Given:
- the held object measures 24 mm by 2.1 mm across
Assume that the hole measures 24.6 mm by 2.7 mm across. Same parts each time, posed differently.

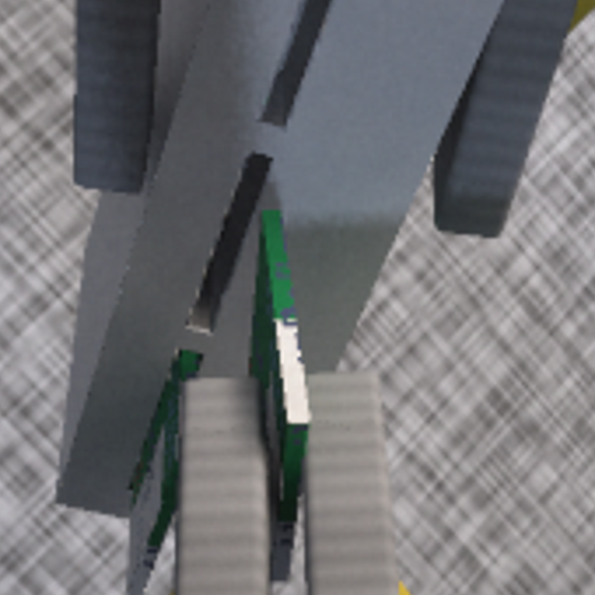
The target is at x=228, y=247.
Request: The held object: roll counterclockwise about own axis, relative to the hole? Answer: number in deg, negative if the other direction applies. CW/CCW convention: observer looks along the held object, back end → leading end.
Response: 13.9
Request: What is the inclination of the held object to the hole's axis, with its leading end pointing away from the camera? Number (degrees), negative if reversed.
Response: -4.0
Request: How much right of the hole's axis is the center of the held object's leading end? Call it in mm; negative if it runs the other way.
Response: 4

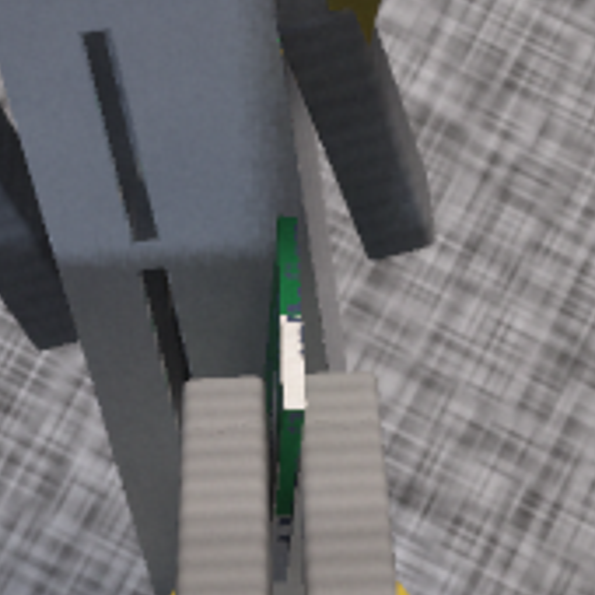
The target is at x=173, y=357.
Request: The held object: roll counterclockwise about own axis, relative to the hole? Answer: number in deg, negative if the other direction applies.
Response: -12.3
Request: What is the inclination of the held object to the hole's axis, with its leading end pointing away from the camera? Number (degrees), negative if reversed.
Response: 0.0
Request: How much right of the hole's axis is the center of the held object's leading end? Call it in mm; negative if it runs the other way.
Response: 12

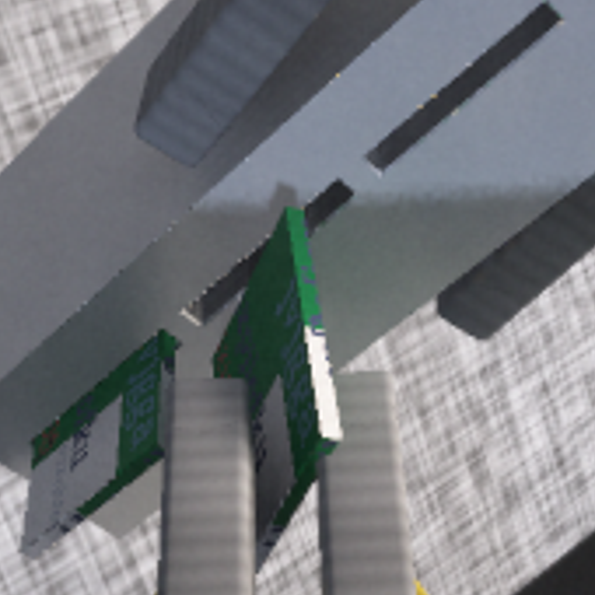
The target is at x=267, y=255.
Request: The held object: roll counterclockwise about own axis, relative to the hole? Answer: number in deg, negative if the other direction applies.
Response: 24.5
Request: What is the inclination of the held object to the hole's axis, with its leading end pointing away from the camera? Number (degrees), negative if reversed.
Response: -8.6
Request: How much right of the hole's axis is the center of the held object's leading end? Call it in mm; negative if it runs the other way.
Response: -1

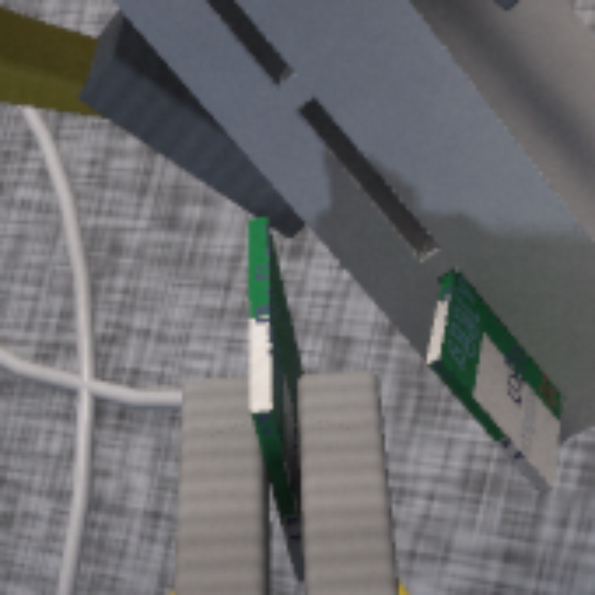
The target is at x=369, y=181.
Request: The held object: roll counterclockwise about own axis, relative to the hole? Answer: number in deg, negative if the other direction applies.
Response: -30.7
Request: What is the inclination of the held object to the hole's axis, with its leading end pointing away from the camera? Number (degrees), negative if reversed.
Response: -1.7
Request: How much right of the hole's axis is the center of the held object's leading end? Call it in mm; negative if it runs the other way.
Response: -6

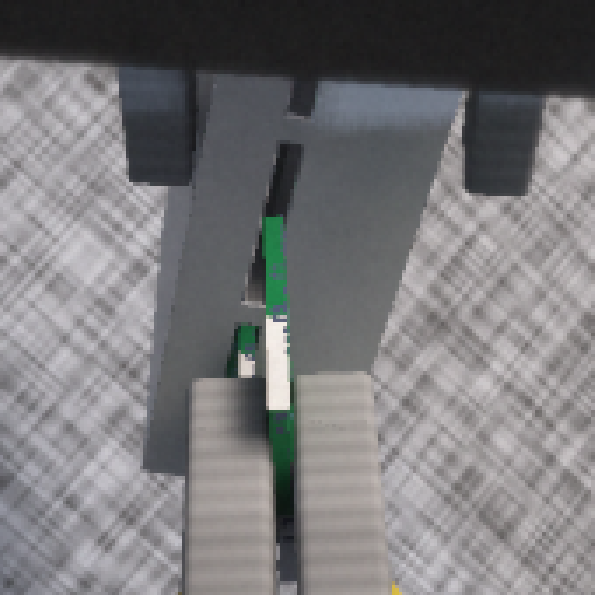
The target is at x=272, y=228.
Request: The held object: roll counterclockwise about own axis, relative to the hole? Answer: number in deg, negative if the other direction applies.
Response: 14.0
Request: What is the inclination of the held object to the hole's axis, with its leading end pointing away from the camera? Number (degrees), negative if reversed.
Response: 3.3
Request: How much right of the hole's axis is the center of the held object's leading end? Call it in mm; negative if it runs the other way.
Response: 1
